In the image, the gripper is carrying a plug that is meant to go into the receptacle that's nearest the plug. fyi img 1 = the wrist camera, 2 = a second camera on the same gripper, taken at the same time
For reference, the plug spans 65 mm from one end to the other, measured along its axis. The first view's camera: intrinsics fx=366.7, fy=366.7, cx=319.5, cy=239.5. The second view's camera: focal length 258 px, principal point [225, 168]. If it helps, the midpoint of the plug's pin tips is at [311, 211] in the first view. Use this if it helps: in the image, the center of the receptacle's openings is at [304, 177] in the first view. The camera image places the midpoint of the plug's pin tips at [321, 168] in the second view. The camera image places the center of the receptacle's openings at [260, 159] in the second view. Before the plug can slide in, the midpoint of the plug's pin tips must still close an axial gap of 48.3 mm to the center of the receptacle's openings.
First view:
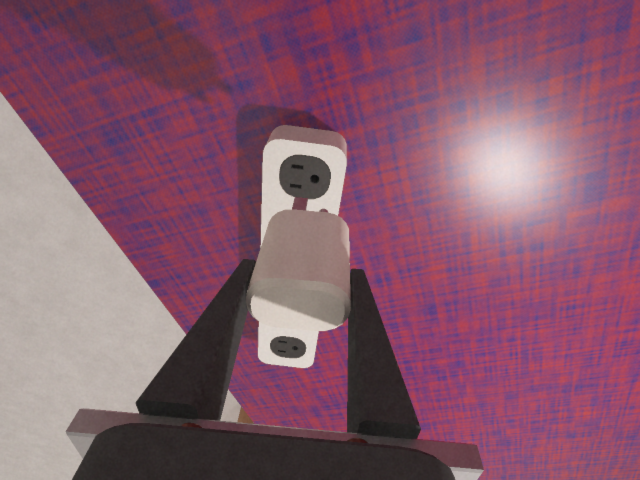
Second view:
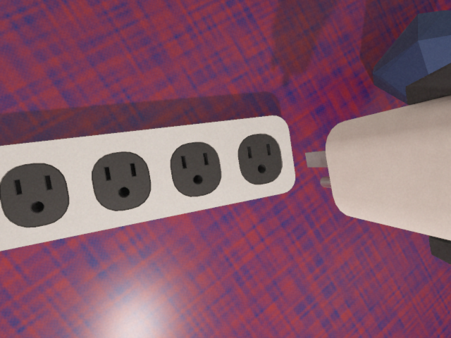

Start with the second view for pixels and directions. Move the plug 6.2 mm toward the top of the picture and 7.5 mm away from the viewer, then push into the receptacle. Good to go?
Not yet. That move goes the wrong way. Twist the plug 3 deg clockwise, as seen from its rear end. Move the plug 6.2 mm toward the top of the picture and 7.5 mm toward the viewer. Then slide it straight in.
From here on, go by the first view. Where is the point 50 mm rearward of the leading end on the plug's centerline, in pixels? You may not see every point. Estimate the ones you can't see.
[301, 280]
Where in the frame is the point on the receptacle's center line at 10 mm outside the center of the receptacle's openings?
[303, 185]
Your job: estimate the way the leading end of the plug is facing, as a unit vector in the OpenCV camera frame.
[0.05, -0.57, 0.82]
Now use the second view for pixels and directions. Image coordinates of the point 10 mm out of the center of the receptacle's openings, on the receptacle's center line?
[267, 158]
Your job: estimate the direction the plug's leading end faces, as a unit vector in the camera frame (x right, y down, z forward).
[-0.28, 0.00, 0.96]
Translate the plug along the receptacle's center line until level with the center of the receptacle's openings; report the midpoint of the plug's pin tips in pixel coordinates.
[272, 168]
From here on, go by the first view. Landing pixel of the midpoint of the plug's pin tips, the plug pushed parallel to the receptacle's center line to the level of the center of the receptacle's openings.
[317, 168]
